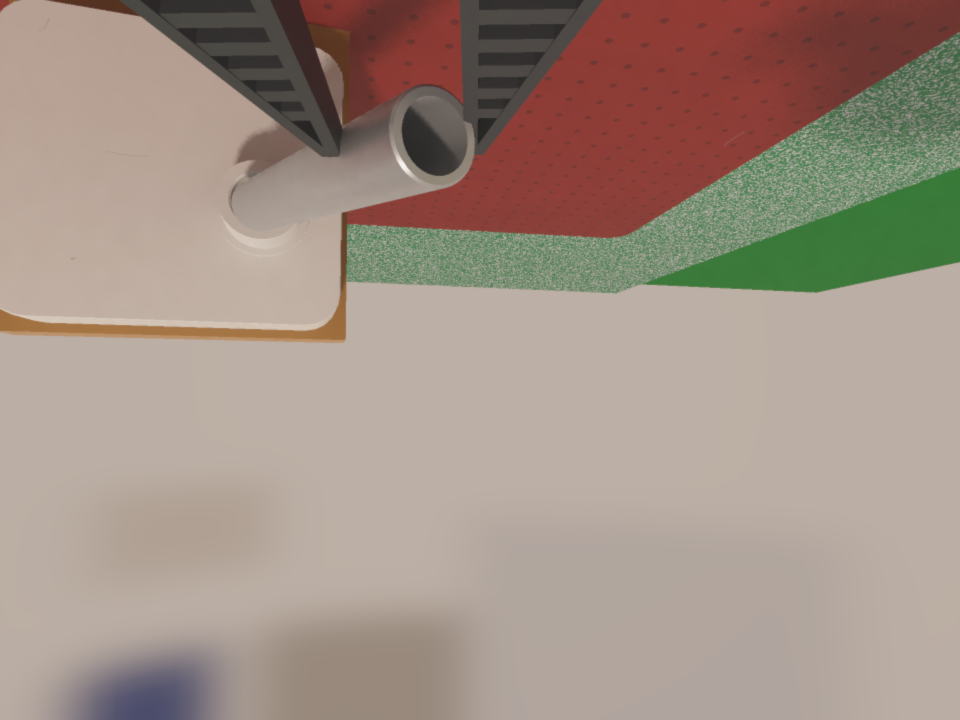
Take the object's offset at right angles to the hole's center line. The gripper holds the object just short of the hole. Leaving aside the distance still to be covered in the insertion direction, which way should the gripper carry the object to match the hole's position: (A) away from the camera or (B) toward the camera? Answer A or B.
A
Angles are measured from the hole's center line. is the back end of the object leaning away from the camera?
no
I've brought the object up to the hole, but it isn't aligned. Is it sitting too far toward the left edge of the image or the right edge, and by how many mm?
The left edge, 1 mm
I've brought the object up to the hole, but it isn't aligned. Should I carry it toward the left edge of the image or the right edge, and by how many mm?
The right edge, 1 mm
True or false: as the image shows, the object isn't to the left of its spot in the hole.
False
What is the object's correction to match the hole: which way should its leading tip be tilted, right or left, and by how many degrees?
Right, 15 degrees
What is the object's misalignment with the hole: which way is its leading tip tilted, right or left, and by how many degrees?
Left, 15 degrees
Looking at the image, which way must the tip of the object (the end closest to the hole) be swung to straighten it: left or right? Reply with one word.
right
